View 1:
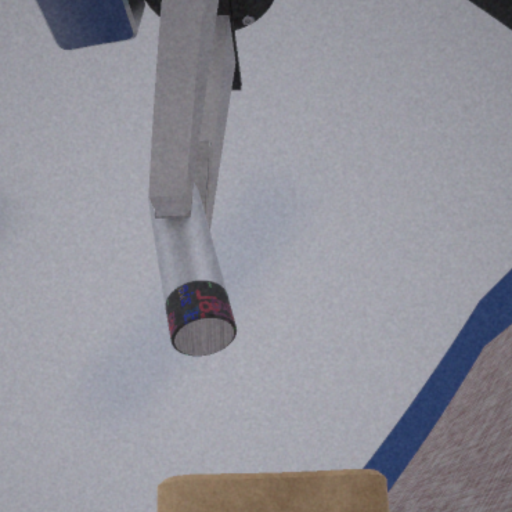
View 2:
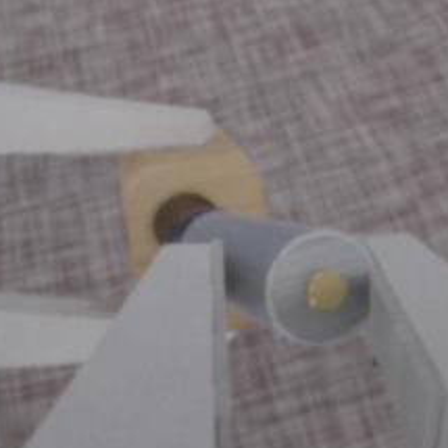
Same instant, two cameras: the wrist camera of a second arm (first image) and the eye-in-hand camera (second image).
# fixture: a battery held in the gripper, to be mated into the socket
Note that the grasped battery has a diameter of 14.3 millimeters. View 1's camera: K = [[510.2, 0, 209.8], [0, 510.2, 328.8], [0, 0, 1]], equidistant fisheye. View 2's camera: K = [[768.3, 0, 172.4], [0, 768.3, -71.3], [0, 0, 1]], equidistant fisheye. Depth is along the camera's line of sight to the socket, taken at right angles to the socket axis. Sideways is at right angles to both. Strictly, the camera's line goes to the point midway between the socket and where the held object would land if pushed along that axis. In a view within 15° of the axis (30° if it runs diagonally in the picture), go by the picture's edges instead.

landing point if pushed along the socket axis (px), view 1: (204, 485)

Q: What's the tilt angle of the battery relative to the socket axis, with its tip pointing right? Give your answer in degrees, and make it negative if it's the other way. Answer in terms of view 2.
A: -12.3
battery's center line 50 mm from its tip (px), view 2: (324, 289)
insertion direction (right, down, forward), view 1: [0.01, 0.89, -0.46]
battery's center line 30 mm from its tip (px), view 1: (183, 243)

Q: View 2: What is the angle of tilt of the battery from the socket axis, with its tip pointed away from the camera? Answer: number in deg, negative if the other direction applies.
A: +8.1

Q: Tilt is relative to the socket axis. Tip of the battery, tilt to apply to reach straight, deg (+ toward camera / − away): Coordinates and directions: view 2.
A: 8.1°
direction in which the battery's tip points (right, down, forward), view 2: [-0.24, 0.28, 0.93]
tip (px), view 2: (204, 246)
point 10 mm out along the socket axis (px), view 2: (193, 241)
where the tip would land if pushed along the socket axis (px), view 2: (185, 200)
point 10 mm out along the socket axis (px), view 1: (236, 434)
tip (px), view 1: (204, 337)
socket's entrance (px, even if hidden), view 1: (237, 485)

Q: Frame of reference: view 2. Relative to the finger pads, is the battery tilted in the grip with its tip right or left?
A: left

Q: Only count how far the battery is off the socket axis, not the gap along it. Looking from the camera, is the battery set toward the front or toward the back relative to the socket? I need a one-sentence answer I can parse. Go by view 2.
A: It is set toward the front.

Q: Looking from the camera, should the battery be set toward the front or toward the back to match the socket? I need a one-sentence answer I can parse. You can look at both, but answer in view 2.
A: It should be set toward the back.
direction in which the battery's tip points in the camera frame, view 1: [0.18, 0.78, -0.60]
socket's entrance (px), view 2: (188, 227)
